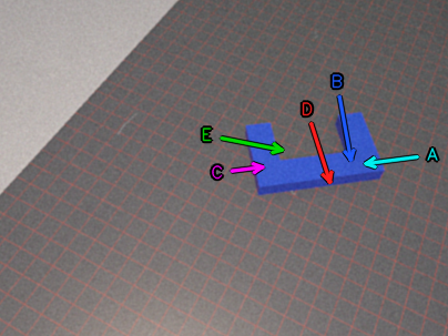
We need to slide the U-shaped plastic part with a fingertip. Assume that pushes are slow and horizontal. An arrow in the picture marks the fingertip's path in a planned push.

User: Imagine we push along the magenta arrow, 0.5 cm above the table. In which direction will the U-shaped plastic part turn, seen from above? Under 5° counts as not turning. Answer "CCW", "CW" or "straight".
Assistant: straight

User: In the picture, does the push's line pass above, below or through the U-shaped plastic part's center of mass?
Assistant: Through it

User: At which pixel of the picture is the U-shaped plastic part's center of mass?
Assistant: [314, 158]

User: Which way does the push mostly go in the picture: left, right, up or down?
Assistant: right
